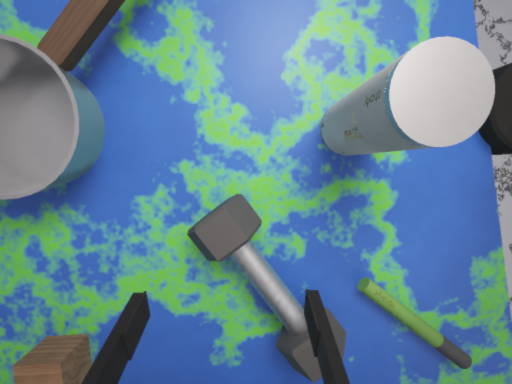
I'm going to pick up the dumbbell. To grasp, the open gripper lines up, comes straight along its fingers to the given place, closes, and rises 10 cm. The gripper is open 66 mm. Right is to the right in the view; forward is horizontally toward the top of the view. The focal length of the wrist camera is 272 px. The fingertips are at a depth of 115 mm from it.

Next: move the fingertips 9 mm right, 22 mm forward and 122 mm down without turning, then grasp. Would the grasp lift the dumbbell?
No.
